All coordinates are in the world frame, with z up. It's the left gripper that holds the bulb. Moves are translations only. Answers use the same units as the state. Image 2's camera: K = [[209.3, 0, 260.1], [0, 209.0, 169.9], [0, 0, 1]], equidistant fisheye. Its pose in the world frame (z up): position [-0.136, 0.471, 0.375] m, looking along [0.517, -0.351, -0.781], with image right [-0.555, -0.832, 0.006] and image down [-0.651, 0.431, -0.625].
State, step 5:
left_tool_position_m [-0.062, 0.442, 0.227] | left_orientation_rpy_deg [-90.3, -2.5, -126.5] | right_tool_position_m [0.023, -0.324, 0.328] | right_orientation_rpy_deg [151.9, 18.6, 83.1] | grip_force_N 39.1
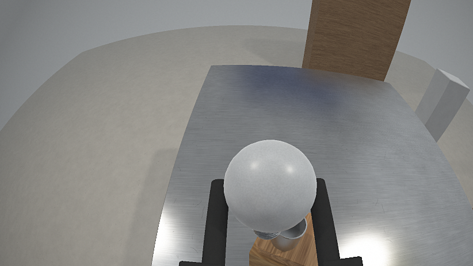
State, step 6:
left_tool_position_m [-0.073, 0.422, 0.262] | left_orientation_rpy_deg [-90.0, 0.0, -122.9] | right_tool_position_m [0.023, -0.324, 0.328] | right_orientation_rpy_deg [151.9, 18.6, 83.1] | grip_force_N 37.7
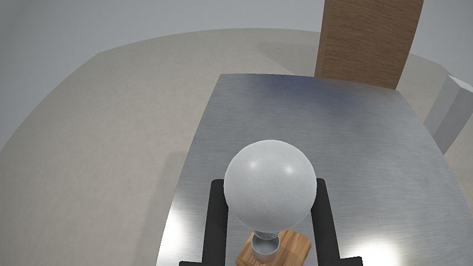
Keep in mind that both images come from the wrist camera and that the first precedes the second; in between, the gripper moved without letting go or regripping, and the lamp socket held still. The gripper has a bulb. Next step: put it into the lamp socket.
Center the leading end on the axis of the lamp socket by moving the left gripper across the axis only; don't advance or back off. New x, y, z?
[-0.073, 0.422, 0.262]

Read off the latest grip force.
37.7 N
